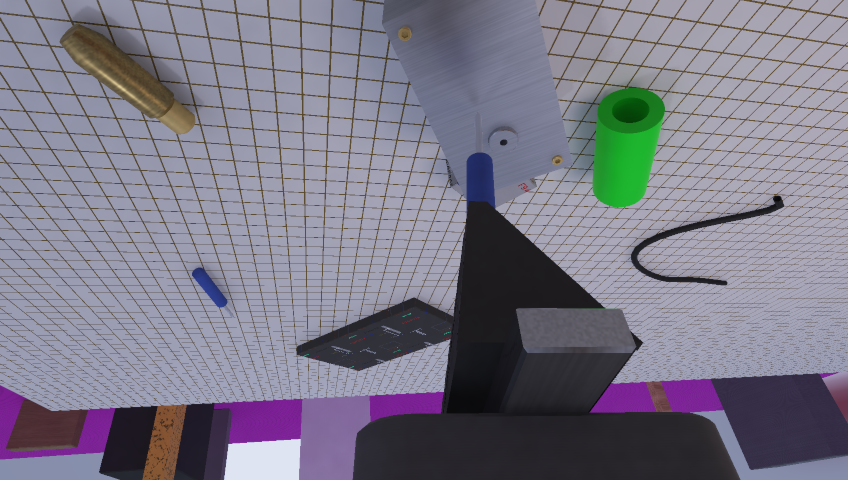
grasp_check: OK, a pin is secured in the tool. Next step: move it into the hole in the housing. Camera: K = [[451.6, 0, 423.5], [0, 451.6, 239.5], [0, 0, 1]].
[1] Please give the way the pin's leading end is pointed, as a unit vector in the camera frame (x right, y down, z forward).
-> [0.06, -0.75, 0.66]

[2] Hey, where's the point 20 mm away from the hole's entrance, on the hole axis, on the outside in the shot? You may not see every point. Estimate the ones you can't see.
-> (511, 175)

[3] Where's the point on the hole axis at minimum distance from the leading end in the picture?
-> (503, 142)

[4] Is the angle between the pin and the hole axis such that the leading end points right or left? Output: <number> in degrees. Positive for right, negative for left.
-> 5

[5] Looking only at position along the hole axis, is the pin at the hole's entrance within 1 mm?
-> yes

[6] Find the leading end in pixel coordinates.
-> (477, 111)

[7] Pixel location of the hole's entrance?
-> (503, 142)

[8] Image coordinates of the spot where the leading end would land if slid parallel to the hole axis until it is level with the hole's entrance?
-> (477, 111)

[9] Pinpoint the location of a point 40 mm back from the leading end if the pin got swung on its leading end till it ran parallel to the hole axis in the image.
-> (491, 182)

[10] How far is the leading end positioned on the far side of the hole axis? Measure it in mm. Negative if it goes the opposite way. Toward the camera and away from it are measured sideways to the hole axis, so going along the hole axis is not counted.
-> -16.2
